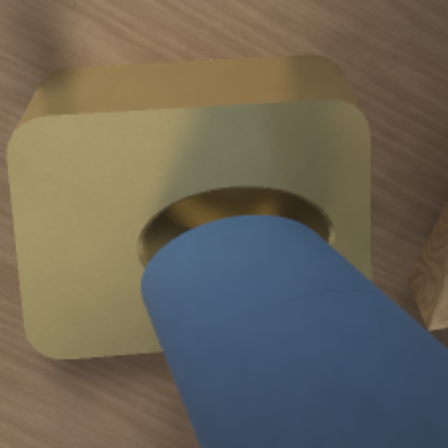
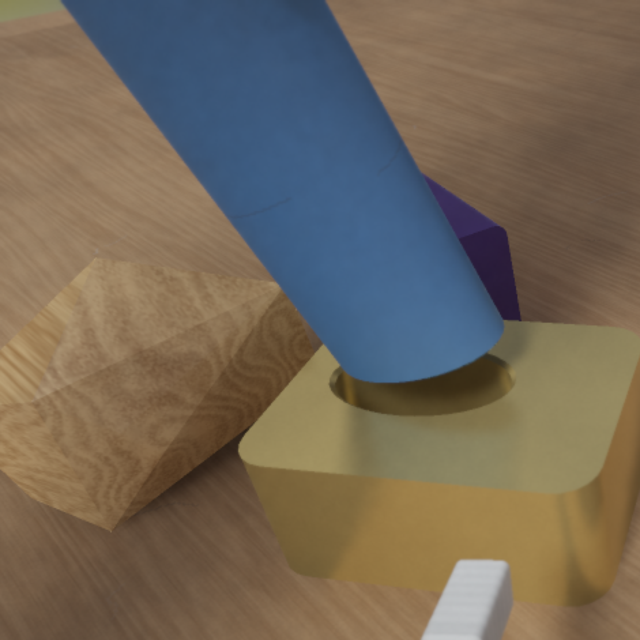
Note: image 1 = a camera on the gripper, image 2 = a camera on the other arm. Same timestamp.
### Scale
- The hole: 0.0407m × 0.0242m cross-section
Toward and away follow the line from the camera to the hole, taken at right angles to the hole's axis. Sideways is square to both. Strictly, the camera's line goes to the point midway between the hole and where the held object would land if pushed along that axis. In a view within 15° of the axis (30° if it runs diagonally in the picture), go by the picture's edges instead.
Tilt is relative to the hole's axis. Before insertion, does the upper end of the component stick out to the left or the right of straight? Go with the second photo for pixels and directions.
left

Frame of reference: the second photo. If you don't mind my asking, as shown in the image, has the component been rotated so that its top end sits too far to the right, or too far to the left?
Its top end sits 16° too far to the left.

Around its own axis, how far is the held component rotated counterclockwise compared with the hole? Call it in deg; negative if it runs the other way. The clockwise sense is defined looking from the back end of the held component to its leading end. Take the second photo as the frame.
0

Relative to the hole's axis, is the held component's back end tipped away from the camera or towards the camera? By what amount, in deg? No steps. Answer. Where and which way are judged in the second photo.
towards, 3 degrees

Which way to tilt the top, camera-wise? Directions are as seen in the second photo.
Away from the camera.

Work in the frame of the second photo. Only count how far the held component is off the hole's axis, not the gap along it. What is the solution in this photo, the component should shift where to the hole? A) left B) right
A

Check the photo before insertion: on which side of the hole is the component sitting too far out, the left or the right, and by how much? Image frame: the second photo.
The right, 1.9 mm

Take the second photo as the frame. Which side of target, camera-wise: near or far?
Far.

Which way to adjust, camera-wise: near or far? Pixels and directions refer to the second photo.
Near.

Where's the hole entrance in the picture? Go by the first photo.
(237, 242)

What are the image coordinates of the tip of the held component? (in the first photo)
(235, 270)

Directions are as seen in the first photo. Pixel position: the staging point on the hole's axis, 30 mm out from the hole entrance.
(244, 325)

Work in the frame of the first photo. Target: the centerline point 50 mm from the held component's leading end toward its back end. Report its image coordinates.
(315, 380)

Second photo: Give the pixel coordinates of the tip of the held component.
(423, 346)

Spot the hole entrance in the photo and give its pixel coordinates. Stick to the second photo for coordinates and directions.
(422, 378)

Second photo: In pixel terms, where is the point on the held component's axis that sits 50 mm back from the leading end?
(293, 149)

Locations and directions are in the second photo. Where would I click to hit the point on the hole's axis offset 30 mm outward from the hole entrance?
(391, 258)

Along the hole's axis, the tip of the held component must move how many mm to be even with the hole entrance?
6.8 mm

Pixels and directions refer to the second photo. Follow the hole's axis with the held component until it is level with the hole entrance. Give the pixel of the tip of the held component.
(429, 371)

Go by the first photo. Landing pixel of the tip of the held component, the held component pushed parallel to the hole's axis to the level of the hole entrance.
(234, 253)

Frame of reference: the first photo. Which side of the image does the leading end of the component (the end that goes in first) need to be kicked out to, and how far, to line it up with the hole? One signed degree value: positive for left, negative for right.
-13°

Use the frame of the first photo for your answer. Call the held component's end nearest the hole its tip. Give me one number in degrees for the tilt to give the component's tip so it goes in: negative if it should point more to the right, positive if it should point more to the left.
-13°
